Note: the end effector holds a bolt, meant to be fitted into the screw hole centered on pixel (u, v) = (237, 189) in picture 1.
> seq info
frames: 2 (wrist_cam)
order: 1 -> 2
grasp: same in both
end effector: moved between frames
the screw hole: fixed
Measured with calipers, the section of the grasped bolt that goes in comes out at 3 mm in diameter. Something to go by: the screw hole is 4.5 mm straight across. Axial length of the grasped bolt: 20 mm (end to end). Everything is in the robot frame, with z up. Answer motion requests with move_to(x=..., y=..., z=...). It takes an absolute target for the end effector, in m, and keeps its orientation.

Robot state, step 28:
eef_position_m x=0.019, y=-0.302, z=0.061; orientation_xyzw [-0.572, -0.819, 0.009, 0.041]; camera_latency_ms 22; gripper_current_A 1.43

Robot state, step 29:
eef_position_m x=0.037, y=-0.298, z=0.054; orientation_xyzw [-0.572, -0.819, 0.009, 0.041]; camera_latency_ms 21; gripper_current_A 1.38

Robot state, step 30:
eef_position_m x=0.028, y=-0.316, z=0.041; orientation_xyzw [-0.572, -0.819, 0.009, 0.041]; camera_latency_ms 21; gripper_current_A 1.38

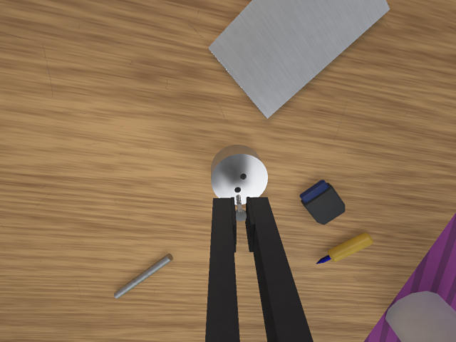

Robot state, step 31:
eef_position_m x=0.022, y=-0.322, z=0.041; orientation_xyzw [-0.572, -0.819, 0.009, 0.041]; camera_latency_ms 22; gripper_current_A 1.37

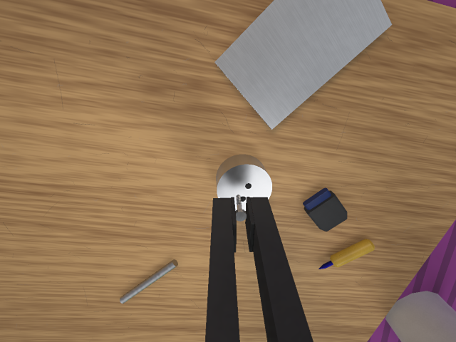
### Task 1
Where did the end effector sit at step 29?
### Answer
x=0.037, y=-0.298, z=0.054
